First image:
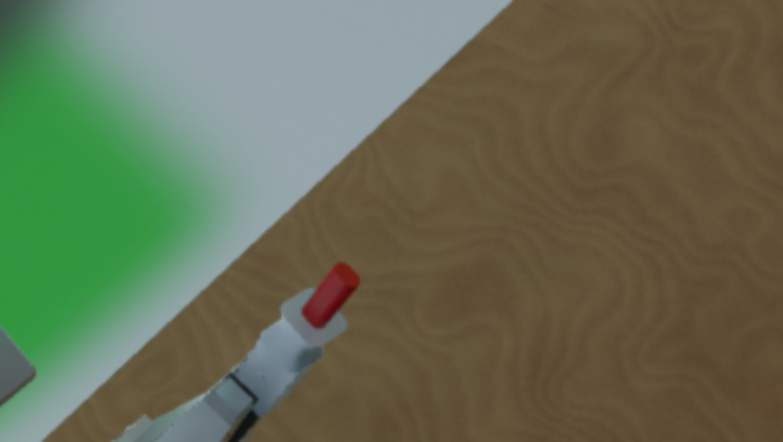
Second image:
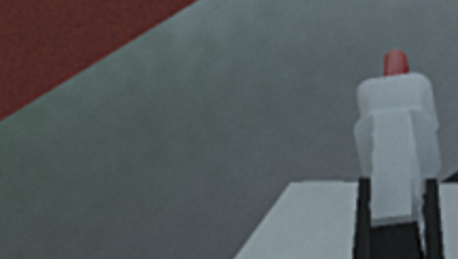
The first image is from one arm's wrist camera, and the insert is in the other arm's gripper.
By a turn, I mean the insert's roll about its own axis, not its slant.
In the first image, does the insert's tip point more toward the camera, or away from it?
toward
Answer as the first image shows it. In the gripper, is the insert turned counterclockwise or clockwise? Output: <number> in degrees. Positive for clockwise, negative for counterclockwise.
9
